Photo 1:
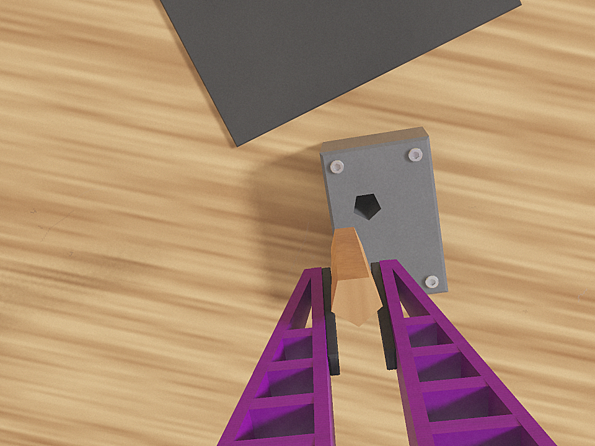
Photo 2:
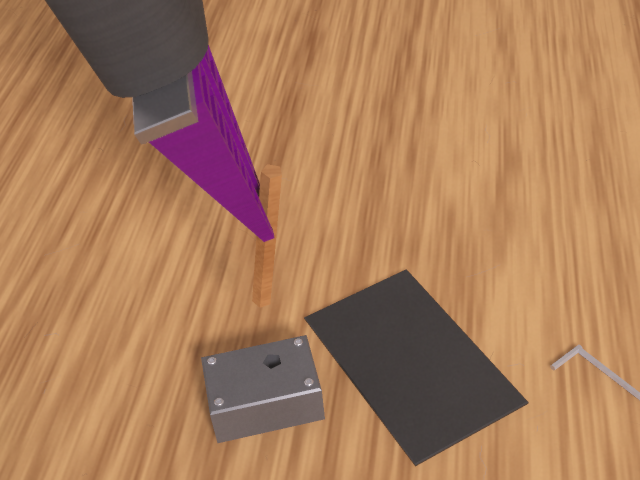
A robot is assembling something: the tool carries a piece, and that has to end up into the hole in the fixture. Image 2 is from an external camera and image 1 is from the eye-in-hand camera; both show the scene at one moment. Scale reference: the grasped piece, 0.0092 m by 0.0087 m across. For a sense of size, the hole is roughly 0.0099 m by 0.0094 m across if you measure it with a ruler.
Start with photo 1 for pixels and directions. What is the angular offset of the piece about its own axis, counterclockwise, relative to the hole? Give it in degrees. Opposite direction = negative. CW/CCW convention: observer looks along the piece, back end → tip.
-2
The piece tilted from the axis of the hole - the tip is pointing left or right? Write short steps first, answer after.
Tip at (345, 240)
50 mm back along its center line: (350, 267)
If it were straight, that would be at (342, 302)
The difference has a component of 7.3 px right
At about 4.36 px/mm, that's 7.3 / 4.36 = 1.7 mm
Its back end leans asin(1.7 / 50) = 2° that way, so its tip points left
Answer: left
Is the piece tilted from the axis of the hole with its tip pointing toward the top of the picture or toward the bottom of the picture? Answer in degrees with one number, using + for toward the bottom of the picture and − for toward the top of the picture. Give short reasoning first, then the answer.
Tip at (345, 240)
50 mm back along its center line: (350, 267)
If it were straight, that would be at (342, 302)
The difference has a component of 33.6 px toward the top of the picture
At about 4.1 px/mm, that's 33.6 / 4.1 = 8.2 mm
Its back end leans asin(8.2 / 50) = 9° that way, so its tip points toward the bottom of the picture
Answer: 9
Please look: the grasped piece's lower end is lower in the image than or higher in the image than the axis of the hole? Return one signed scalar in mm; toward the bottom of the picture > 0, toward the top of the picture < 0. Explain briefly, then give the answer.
Tip at (345, 240), hole at (366, 206)
Gap along the axis ≈ 40.2 mm
Pushed straight in, it lands at (347, 208)
Its miss has a component of 2.6 px toward the bottom of the picture
Scale that way ≈ 2.74 px/mm
Offset = 2.6 / 2.74 = 0.9 mm
Answer: 0.9
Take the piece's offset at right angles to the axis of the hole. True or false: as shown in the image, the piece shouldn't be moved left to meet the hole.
True
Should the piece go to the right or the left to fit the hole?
It should go to the right.
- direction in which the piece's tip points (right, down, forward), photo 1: [0.04, -0.10, 0.99]
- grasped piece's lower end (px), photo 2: (261, 300)
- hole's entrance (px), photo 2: (272, 361)
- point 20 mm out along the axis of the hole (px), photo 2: (268, 336)
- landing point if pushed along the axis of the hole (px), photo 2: (270, 351)
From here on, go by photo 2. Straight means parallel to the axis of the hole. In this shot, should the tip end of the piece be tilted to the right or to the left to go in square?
It should be tilted to the right.
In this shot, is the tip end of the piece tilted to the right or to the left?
It's tilted to the left.
